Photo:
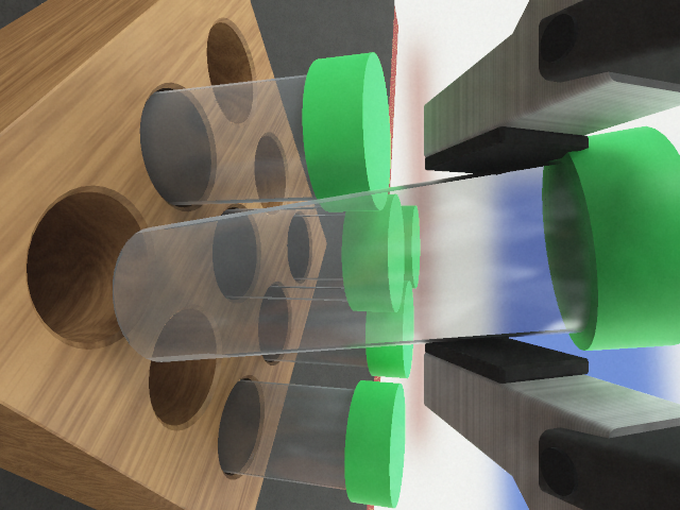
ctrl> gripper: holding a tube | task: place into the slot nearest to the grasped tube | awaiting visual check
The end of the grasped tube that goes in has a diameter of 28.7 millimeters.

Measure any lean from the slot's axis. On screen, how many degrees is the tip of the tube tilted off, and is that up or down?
7°, down
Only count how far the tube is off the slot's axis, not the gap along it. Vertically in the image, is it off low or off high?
Low
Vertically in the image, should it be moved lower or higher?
Higher
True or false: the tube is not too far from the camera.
False
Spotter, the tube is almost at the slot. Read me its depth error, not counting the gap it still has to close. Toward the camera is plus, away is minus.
-9.2 mm
